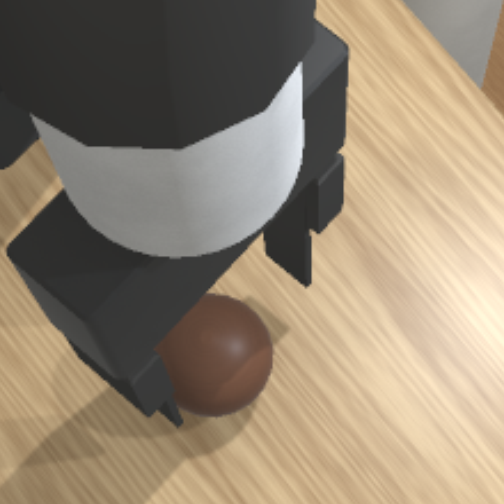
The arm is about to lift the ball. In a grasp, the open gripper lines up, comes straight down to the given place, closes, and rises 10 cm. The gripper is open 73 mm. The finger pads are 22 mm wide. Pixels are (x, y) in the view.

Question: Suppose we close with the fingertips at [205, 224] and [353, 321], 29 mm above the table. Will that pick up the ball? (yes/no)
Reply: no
